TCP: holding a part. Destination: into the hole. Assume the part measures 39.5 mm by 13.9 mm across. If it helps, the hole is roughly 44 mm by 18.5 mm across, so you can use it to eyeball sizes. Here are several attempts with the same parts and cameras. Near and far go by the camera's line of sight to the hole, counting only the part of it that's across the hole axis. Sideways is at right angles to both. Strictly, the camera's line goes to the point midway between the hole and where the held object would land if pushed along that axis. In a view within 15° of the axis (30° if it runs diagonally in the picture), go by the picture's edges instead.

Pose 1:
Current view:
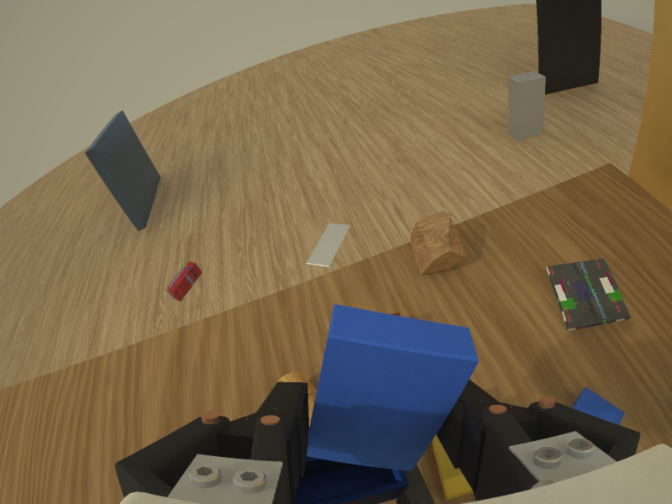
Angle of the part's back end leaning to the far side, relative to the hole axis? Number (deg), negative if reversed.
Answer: 11.2

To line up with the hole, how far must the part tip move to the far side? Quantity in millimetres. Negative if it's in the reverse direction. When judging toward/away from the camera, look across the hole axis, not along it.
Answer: -2.0

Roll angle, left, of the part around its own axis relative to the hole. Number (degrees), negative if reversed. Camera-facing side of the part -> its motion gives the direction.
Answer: 21.5

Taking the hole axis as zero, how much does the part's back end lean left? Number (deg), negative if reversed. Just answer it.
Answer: -5.0

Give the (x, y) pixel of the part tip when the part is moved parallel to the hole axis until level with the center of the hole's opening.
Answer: (353, 470)

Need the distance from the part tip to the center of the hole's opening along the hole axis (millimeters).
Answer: 26.8 mm

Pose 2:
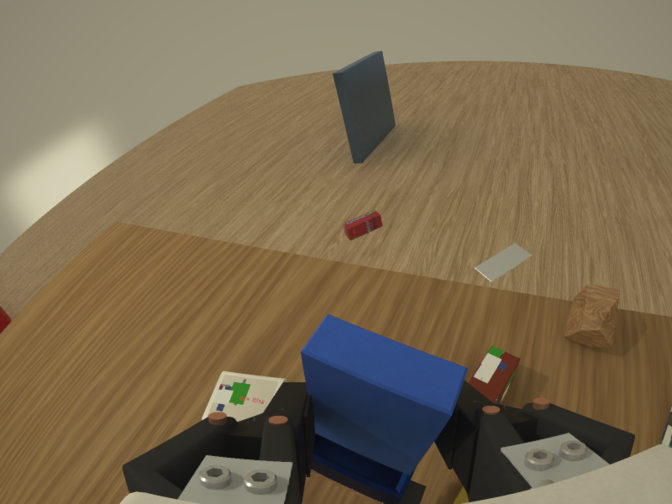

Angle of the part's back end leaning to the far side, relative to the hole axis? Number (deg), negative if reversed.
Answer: 0.3

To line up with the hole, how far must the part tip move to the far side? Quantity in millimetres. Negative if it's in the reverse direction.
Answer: 2.7

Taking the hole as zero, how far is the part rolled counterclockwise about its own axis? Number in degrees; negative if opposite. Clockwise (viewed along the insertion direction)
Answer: -1.0

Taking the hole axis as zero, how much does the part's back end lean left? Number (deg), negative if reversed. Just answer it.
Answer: 5.6

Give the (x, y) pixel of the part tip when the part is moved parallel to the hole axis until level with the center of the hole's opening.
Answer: (359, 456)

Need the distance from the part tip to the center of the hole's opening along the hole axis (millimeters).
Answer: 28.3 mm

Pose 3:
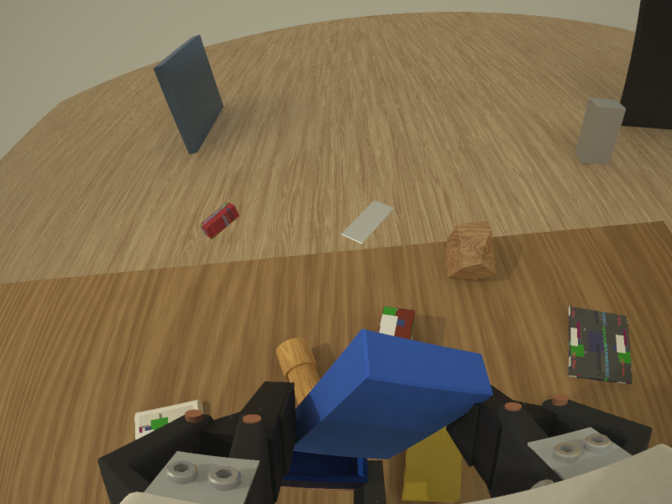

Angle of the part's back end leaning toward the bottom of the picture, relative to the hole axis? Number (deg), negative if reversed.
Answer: -4.1

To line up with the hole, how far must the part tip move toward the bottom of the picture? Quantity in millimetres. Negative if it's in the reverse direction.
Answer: -1.8

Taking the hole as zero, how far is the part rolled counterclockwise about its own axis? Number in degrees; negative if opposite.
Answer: 0.0

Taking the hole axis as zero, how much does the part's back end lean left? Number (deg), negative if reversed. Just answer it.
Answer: -13.9

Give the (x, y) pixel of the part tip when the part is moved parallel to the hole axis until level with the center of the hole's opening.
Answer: (326, 457)

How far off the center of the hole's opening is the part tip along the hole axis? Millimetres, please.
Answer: Can't tell exactly from nearly end-on: probably 31 to 50 mm. A side view would settle it.

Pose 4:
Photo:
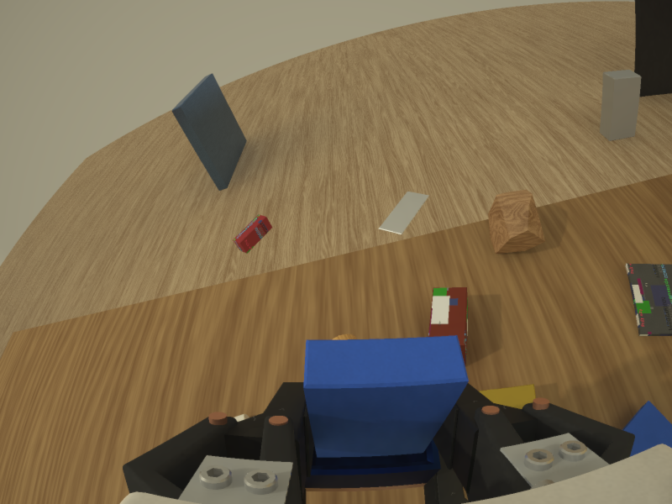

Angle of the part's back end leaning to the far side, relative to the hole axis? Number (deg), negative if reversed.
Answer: 0.0

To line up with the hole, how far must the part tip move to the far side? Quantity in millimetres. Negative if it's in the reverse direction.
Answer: 0.0

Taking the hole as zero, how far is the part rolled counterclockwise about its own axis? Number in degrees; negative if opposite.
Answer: 0.0

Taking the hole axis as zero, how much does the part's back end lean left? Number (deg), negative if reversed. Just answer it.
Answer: 0.0

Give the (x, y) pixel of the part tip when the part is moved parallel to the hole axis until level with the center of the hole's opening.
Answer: (369, 441)

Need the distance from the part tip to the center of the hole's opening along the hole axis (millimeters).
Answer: 1.5 mm

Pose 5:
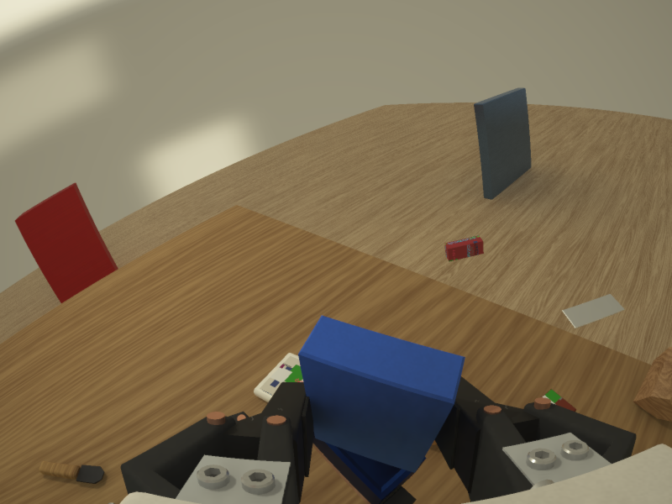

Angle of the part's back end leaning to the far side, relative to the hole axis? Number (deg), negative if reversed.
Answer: 1.6

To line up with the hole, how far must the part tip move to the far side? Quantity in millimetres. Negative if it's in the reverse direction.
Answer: 8.1

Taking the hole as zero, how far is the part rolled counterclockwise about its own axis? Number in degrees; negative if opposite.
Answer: 26.2

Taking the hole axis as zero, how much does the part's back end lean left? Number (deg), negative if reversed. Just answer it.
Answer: 1.4

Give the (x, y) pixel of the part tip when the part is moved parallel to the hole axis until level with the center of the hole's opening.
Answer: (367, 456)

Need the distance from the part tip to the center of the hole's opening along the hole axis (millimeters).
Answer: 21.1 mm

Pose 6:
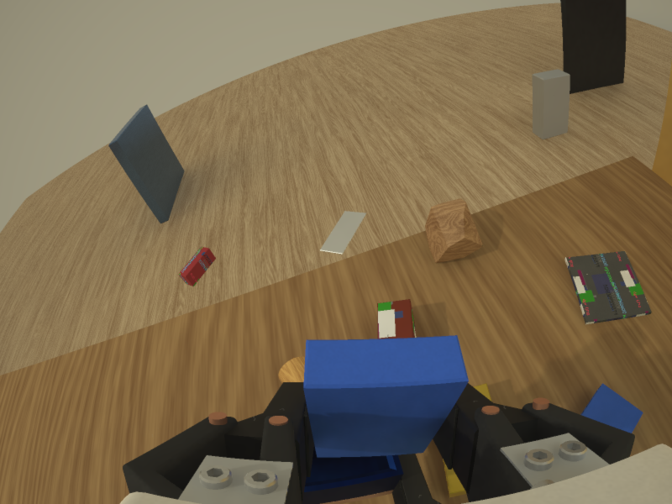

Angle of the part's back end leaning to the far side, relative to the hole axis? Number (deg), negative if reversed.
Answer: -3.4

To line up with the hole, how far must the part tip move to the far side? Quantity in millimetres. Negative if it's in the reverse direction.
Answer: -4.8

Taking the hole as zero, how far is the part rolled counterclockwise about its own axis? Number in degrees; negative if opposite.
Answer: -10.3

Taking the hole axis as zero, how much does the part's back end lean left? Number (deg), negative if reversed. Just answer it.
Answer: 0.8

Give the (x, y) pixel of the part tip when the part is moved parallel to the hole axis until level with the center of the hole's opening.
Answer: (367, 450)

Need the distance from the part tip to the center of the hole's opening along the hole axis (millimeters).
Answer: 11.4 mm

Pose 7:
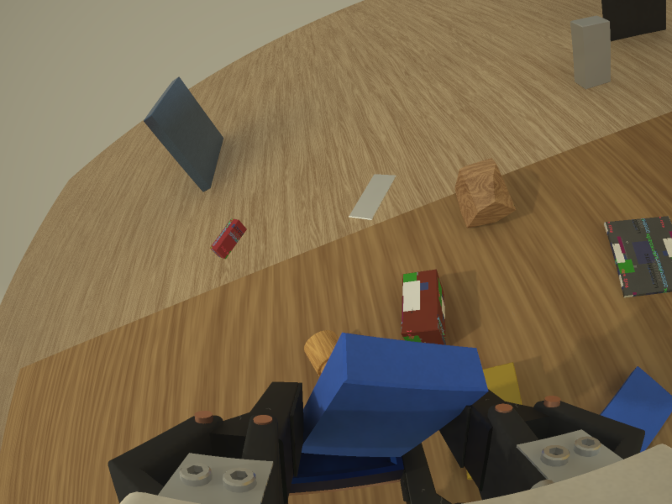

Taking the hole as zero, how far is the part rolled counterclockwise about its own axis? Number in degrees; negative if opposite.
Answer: -5.8

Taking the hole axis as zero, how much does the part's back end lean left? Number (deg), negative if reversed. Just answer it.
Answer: -21.1

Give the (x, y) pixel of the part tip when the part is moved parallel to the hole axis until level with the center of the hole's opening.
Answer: (351, 444)

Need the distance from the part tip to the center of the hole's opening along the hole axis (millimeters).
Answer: 7.4 mm

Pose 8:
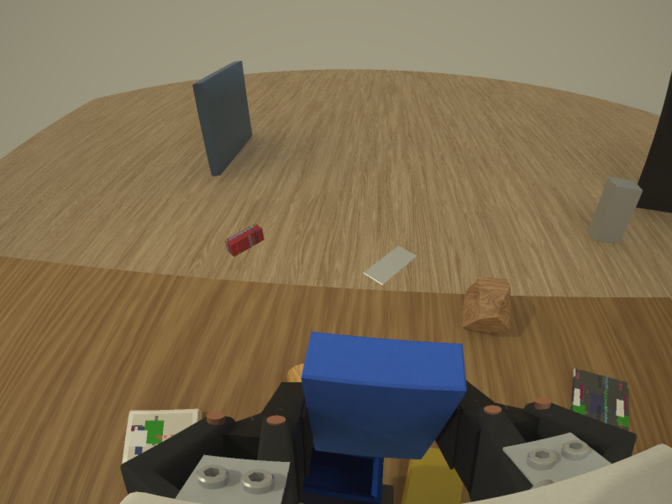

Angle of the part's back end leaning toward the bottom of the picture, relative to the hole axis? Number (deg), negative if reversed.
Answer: 2.1

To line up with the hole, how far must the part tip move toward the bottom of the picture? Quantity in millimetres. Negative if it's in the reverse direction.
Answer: 1.9

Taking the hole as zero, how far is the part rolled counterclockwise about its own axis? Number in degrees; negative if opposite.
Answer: -0.7

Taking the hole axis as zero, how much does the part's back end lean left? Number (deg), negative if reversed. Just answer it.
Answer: 16.3

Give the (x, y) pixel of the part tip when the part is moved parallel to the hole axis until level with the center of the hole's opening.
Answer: (343, 465)

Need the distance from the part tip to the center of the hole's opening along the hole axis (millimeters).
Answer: 35.2 mm
